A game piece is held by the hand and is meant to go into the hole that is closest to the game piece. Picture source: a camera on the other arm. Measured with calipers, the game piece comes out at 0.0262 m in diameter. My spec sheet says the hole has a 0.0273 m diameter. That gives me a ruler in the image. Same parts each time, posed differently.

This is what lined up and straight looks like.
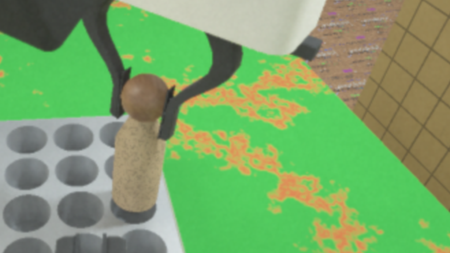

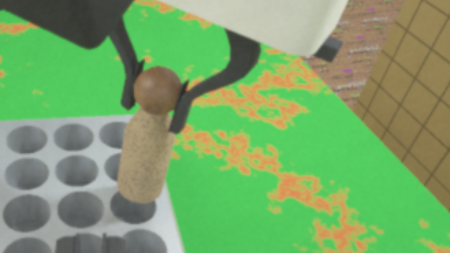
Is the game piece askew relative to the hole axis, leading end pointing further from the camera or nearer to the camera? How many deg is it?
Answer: 1 degree further

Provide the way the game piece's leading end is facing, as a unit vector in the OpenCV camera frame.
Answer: [-0.09, 0.72, 0.69]

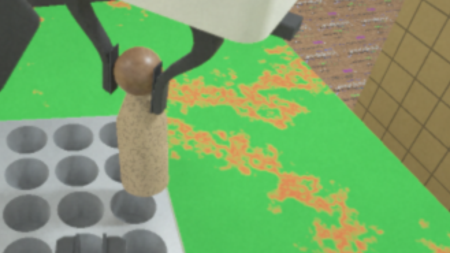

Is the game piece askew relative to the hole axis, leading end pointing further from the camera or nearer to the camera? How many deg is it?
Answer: 5 degrees nearer

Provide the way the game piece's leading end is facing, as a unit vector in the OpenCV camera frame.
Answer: [0.08, 0.81, 0.58]

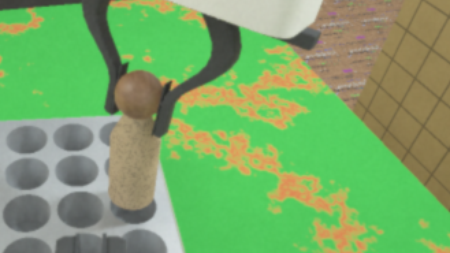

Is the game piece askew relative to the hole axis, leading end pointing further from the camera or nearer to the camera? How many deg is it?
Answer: 0 degrees

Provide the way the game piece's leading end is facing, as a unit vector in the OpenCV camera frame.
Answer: [-0.03, 0.74, 0.67]

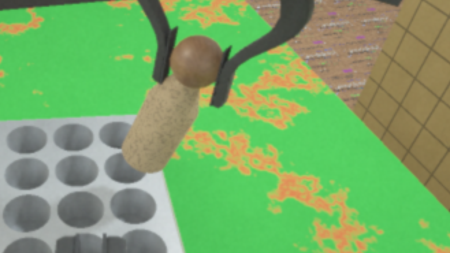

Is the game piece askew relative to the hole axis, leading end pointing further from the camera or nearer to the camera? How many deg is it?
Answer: 7 degrees further

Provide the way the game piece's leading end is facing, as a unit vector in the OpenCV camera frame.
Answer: [-0.28, 0.61, 0.74]
